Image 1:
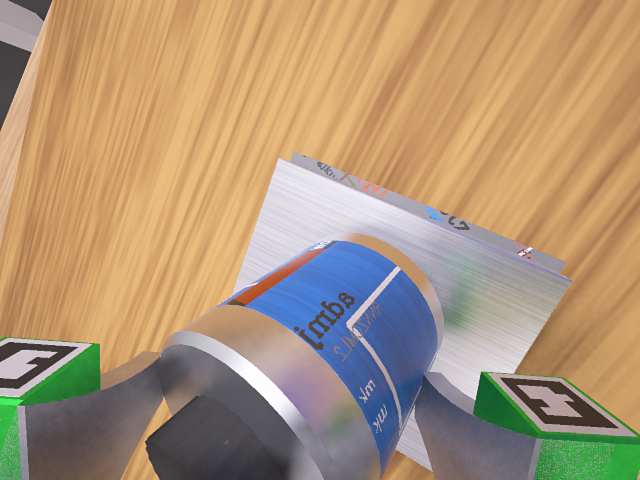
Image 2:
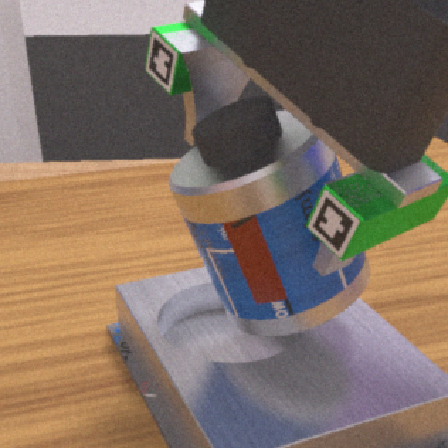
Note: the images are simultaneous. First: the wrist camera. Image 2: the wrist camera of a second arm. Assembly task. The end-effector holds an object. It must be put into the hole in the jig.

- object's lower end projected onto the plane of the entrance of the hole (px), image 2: [295, 325]
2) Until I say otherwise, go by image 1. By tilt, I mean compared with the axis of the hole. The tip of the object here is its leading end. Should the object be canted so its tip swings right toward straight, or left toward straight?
Left
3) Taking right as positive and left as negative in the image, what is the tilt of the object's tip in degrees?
16.1°
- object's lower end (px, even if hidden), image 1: [363, 304]
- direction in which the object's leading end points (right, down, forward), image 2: [0.38, 0.76, 0.53]
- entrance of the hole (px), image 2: [230, 318]
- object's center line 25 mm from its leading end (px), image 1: [329, 343]
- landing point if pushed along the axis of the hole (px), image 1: [370, 292]
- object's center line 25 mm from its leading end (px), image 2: [279, 242]
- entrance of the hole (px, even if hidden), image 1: [319, 321]
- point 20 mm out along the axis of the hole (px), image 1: [304, 338]
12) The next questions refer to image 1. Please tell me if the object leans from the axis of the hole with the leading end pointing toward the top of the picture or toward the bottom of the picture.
up
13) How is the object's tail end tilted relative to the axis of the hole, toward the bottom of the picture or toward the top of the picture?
down
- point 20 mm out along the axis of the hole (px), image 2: [231, 278]
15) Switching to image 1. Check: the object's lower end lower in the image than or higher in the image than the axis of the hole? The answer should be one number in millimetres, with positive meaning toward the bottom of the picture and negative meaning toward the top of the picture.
-15.8
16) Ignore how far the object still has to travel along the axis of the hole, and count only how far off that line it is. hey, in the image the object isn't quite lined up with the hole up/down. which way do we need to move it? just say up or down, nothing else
down
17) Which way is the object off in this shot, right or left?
It's off to the right.
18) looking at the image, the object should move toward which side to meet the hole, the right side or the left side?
the left side
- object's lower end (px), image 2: [298, 292]
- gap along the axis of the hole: 16.5 mm
